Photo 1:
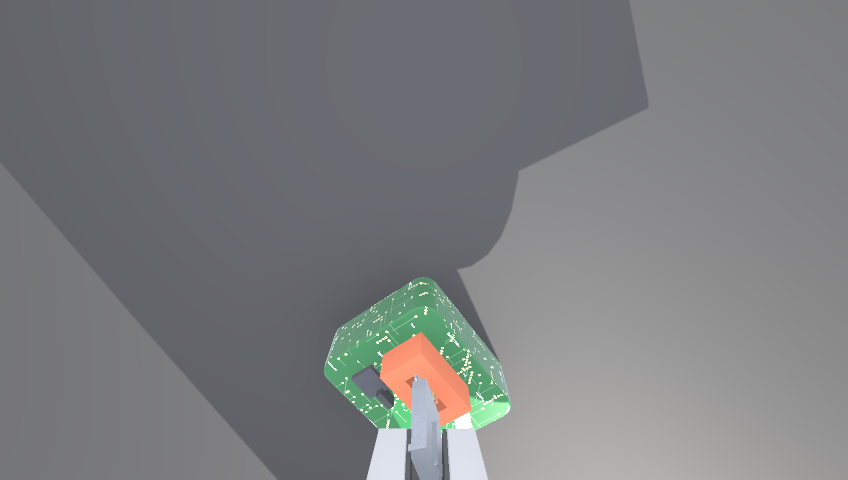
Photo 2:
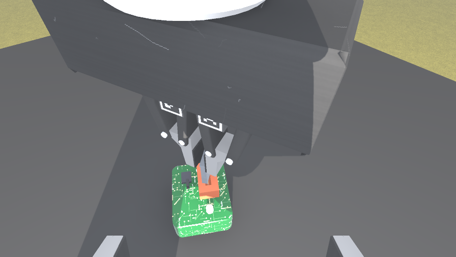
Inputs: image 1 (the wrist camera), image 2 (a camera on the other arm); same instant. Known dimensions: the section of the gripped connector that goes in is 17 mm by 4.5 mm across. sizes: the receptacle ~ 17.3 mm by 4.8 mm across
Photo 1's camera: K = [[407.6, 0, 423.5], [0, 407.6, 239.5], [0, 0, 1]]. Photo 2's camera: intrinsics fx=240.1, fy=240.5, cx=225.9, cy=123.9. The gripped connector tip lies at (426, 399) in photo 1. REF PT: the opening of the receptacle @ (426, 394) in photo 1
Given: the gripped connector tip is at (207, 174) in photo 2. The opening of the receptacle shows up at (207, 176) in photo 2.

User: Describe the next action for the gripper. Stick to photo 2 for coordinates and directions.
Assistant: Twist the gripped connector 19.7 deg anticlockwise, as seen from its rear end. Then guide it straight in.
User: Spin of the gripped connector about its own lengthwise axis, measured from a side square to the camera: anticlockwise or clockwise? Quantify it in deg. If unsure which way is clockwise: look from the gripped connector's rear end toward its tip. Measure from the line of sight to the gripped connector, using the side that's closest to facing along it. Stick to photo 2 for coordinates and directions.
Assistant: 17.8 deg clockwise
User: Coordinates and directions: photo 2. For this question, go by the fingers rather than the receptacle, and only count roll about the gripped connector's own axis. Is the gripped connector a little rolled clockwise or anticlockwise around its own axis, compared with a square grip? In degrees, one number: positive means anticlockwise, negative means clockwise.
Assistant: 15.8
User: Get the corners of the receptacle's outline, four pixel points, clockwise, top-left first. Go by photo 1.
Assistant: (405, 381), (417, 374), (447, 407), (435, 414)
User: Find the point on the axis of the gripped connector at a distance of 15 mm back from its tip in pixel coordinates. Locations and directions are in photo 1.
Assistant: (426, 437)
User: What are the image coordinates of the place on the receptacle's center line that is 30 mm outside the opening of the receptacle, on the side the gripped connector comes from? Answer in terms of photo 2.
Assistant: (205, 155)
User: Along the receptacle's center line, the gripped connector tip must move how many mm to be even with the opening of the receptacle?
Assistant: 2.1 mm
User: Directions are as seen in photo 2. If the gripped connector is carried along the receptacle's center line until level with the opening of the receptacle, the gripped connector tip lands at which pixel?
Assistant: (207, 176)
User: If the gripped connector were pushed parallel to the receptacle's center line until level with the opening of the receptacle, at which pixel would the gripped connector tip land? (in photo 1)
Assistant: (426, 394)
